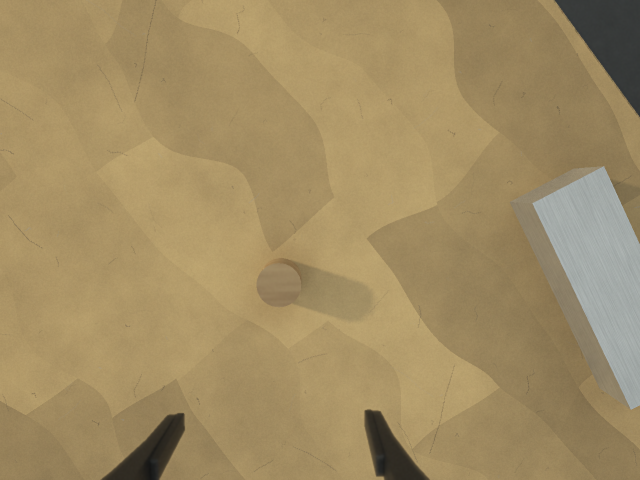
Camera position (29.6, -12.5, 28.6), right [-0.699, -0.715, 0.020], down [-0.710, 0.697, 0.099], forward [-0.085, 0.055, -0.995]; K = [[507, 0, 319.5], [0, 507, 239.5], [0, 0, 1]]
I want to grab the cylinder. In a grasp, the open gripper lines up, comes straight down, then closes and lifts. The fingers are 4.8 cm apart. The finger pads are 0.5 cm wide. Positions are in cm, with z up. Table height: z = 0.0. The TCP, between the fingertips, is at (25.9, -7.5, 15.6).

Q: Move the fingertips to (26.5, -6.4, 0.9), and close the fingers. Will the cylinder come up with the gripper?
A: No.
